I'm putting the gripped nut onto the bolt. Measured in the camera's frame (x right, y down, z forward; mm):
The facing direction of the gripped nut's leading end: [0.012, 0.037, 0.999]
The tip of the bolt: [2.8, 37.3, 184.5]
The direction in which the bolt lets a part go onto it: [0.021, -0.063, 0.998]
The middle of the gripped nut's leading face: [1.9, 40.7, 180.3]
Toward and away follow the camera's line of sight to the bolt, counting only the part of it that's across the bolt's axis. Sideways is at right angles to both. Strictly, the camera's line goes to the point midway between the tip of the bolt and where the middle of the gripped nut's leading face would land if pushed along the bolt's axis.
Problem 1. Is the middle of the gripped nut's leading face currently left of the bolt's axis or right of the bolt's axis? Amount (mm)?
left, 0.7 mm
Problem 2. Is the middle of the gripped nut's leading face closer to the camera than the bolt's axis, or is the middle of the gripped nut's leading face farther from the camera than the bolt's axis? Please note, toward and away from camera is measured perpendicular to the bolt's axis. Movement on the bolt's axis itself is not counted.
farther
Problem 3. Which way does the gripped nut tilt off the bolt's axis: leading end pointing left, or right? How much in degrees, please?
0 deg
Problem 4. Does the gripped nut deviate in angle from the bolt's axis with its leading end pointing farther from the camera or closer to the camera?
farther
